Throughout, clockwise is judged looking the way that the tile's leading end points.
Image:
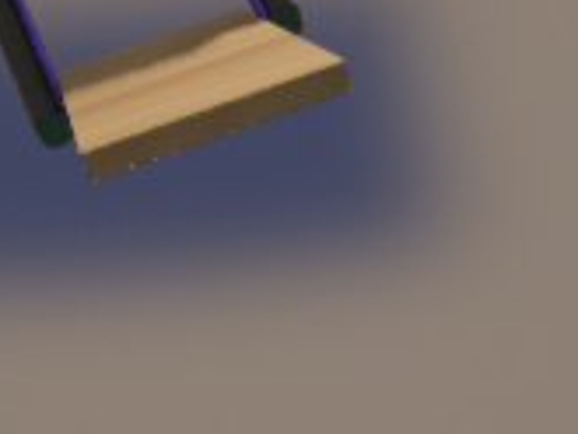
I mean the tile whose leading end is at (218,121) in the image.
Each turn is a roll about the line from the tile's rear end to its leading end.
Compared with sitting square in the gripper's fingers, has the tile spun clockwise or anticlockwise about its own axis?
Anticlockwise
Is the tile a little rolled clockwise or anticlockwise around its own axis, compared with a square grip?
Anticlockwise
